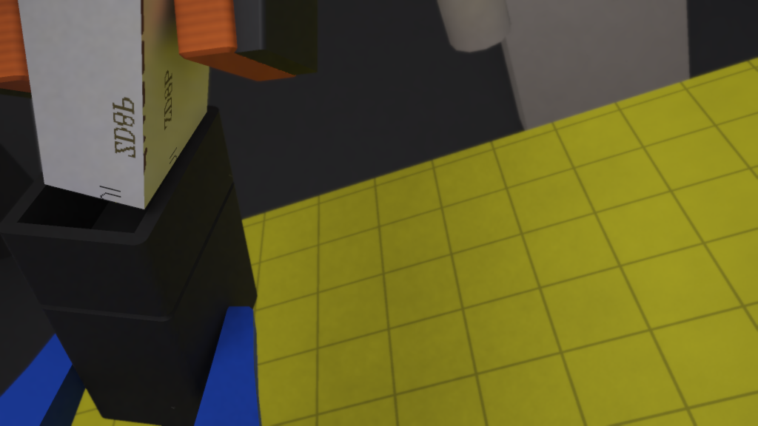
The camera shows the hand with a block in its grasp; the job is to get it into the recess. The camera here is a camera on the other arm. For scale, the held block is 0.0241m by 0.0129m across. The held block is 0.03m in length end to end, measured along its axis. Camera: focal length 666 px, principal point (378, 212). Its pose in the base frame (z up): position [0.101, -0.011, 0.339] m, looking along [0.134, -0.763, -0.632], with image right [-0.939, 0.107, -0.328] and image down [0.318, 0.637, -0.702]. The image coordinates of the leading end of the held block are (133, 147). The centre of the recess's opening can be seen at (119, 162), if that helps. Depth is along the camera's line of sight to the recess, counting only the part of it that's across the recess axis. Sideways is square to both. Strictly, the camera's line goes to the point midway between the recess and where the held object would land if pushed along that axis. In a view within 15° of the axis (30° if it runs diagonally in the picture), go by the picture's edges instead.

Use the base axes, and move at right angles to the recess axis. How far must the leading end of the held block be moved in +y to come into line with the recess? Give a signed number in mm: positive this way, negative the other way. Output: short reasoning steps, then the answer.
Move right ≈ -2.5 mm, along [-0.90, -0.34, -0.28]
Move away from the camera ≈ 0.3 mm, along [0.31, -0.94, 0.15]
y: -2.5 × -0.34 + 0.3 × -0.94 = 0.6 mm
Answer: +0.6
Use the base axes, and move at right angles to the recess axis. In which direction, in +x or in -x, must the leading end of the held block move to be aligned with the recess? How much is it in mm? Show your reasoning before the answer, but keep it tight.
Move right ≈ -2.5 mm, along [-0.90, -0.34, -0.28]
Move away from the camera ≈ 0.3 mm, along [0.31, -0.94, 0.15]
x: -2.5 × -0.9 + 0.3 × 0.31 = 2.3 mm
Answer: +x, 2.3 mm
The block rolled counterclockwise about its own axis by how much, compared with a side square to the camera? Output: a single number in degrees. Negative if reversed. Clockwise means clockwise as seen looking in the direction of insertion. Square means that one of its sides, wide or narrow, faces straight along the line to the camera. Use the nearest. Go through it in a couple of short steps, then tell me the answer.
Across its leading end, its midline runs from (92, 136) to (175, 157)
Square to the camera, that would run from (87, 146) to (177, 147)
So it's rolled about 24° clockwise
Answer: -24
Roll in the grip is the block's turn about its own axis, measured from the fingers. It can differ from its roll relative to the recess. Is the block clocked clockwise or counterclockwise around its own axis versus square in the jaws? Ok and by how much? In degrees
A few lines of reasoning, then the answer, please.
Across its leading end, its midline runs from (92, 136) to (175, 157)
Square in the fingers, that would run from (92, 136) to (174, 158)
So it's rolled about 1° counterclockwise
Answer: Counterclockwise, 1°
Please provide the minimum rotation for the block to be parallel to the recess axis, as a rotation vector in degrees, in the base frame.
[0, 13, 0]
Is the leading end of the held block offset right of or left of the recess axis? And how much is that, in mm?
Right, 2.5 mm
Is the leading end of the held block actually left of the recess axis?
No
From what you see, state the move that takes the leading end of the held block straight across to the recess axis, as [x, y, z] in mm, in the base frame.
[2.3, 0.6, 0.7]
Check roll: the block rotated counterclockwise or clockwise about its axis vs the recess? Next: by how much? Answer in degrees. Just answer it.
0°
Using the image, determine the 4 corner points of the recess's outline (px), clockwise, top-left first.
(108, 106), (204, 112), (134, 233), (16, 222)
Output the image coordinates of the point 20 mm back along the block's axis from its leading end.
(129, 16)
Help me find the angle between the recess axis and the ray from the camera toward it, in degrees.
55°
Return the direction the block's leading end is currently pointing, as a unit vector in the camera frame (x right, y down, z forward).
[-0.21, 0.73, 0.64]
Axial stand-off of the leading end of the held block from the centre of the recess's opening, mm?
2.1 mm
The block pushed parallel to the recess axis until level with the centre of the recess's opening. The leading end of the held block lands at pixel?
(137, 158)
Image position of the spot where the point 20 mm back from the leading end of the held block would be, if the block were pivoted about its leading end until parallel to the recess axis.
(90, 14)
